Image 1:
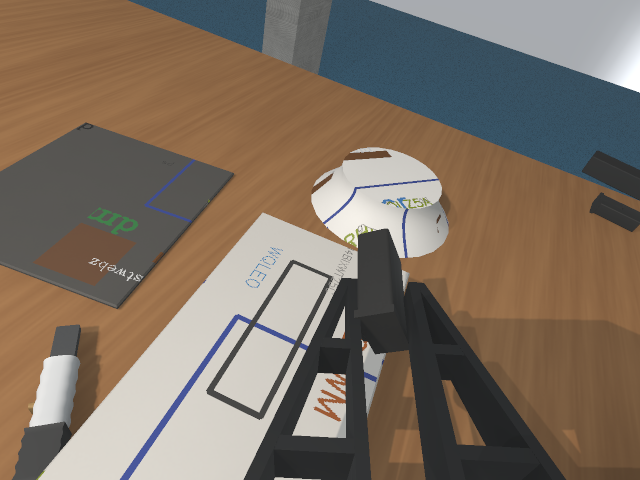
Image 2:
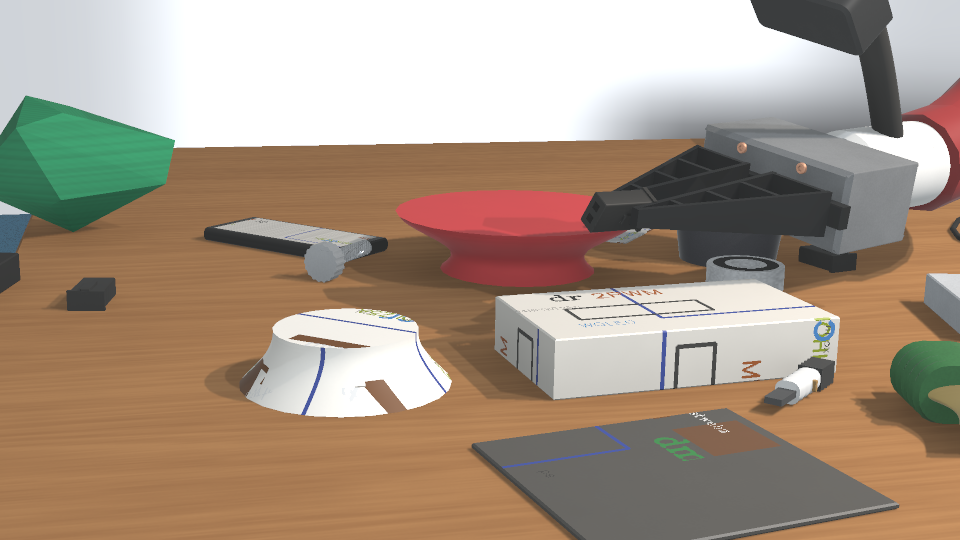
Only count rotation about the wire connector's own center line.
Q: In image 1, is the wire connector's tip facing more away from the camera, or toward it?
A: Away

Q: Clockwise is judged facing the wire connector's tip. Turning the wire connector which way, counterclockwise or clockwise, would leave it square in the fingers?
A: Counterclockwise
